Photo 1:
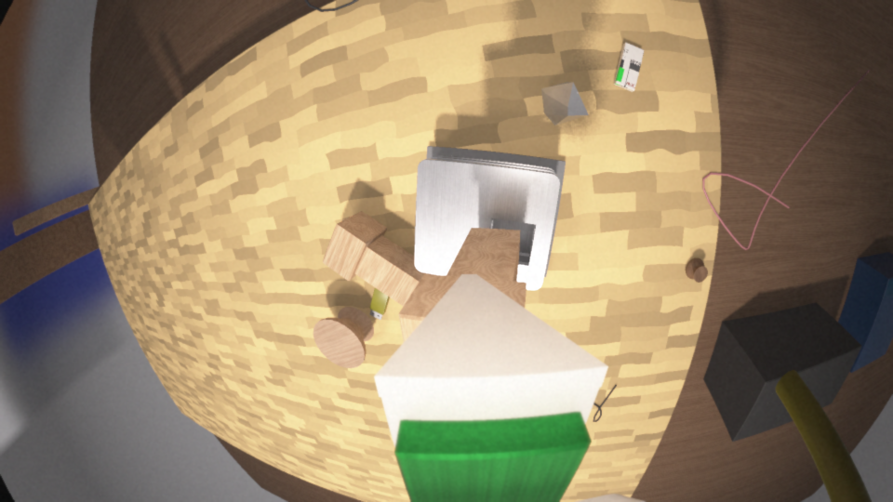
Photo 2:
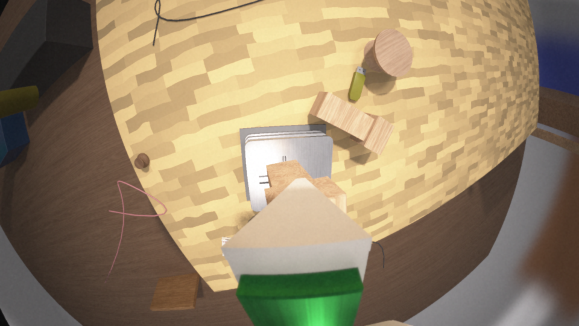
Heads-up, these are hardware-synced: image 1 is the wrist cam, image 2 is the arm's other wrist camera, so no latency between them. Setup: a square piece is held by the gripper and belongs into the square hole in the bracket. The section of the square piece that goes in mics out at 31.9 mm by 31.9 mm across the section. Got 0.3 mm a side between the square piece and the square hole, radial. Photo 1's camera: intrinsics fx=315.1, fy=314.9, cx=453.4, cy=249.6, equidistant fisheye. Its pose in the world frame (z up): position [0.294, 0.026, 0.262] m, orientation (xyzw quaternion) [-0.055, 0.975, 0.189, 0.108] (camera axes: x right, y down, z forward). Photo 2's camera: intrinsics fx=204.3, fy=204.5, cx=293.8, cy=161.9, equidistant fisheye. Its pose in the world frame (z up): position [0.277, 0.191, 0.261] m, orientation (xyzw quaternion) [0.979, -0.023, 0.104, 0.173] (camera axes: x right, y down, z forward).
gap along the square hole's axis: 20.1 mm
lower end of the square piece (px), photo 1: (495, 251)
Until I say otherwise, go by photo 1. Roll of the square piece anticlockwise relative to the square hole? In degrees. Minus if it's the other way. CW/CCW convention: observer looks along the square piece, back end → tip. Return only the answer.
5
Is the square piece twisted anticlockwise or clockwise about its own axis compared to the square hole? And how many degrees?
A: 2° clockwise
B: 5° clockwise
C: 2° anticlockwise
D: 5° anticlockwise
D
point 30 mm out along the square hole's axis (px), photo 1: (507, 258)
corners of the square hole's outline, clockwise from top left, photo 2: (257, 157), (285, 155), (286, 181), (259, 184)
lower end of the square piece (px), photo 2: (282, 176)
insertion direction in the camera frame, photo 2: [-0.21, -0.33, 0.92]
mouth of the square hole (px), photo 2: (272, 170)
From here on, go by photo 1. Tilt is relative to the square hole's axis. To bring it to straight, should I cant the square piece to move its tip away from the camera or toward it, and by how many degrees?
Tip away from the camera, 4°
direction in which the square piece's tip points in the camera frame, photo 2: [-0.22, -0.27, 0.94]
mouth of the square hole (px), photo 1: (510, 242)
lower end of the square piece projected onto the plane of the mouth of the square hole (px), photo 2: (280, 169)
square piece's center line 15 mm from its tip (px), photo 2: (285, 181)
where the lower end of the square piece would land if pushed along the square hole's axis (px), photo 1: (498, 241)
